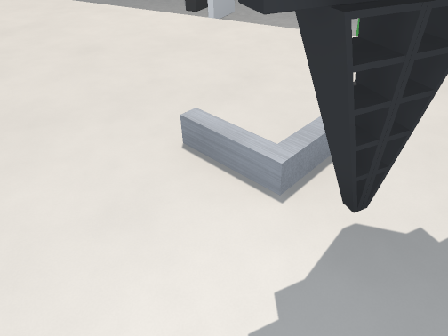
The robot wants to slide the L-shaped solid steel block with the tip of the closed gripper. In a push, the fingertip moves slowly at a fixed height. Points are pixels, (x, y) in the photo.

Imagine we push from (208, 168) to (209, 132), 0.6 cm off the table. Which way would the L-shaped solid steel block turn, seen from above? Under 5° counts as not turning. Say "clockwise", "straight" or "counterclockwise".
clockwise
